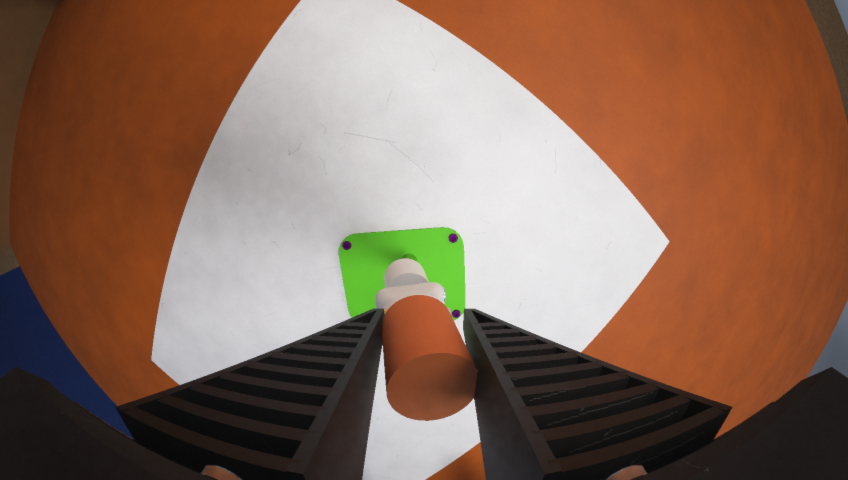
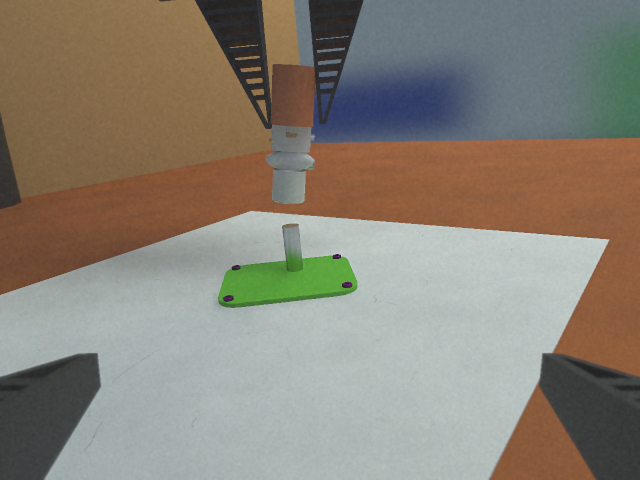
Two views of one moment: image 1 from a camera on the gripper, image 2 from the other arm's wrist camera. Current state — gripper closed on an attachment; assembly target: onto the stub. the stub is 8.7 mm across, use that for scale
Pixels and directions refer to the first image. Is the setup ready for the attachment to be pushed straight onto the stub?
Not yet. Swing the attachment's tail end 9 degrees to the left, pivoting on its leading end. Shift the attachment 1.0 mm to the right and 5.6 mm further from the camera. Then guide it straight on.
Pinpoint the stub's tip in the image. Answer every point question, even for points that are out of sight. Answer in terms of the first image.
[406, 279]
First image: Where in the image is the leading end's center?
[404, 277]
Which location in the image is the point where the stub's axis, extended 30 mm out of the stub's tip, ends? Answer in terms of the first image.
[402, 310]
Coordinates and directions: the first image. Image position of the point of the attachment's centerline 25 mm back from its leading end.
[411, 305]
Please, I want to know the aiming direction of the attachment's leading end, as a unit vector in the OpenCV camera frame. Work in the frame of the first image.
[-0.15, -0.27, 0.95]
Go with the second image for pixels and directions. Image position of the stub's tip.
[290, 225]
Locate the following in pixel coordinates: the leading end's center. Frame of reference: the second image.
[288, 200]
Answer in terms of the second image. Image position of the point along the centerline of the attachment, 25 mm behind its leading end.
[290, 151]
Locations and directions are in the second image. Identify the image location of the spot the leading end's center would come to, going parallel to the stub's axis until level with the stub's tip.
[290, 222]
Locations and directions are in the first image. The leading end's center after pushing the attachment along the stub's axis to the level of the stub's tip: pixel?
[406, 267]
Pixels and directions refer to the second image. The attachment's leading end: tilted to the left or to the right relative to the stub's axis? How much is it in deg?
9 degrees left
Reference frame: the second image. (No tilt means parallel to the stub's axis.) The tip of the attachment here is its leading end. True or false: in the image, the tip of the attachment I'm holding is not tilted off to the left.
False
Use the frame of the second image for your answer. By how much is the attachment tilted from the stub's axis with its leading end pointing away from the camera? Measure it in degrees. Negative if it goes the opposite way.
1
